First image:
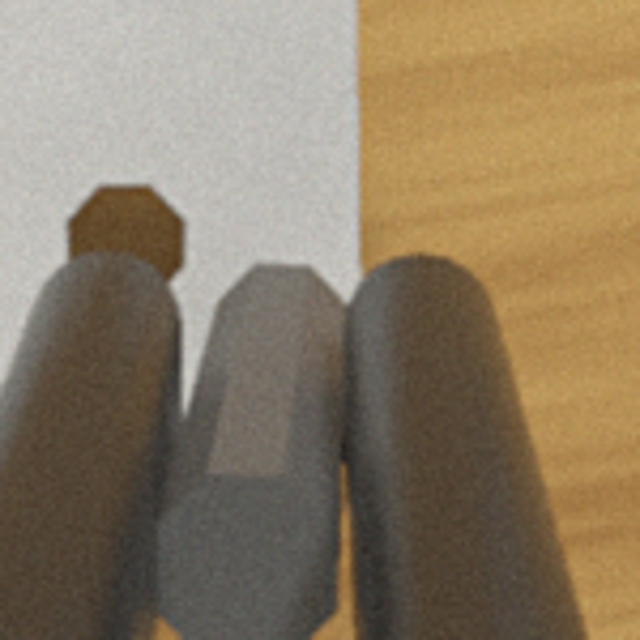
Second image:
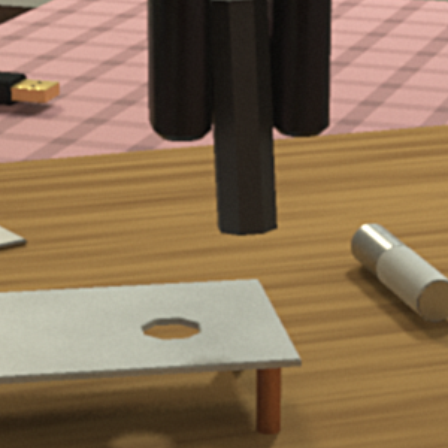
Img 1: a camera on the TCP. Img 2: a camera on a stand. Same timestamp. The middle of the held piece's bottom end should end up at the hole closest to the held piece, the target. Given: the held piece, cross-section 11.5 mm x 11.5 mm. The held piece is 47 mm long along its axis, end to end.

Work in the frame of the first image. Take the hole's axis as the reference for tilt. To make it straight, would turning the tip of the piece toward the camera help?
Yes
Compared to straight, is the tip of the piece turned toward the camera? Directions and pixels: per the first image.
No
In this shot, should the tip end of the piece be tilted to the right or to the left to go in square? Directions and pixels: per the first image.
It should be tilted to the left.
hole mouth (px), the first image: [125, 246]
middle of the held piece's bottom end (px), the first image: [282, 331]
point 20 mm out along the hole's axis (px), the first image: [103, 323]
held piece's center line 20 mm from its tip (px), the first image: [269, 413]
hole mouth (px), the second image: [171, 328]
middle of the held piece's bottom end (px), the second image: [247, 228]
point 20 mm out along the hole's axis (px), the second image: [170, 235]
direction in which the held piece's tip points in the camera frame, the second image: [0.05, 0.97, 0.25]
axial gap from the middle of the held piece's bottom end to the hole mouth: 20.8 mm
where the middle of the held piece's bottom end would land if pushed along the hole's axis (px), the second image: [247, 324]
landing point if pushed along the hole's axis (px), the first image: [284, 249]
